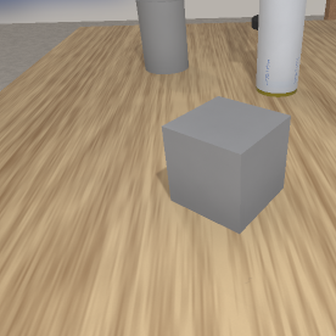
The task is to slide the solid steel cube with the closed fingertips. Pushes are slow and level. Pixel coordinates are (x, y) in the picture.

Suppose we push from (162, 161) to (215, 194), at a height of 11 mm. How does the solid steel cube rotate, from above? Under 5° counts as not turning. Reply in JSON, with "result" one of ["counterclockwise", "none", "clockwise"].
{"result": "counterclockwise"}

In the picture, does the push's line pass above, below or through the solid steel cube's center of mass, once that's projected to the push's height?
Below it

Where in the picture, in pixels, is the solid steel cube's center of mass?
(228, 159)

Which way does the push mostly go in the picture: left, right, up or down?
right
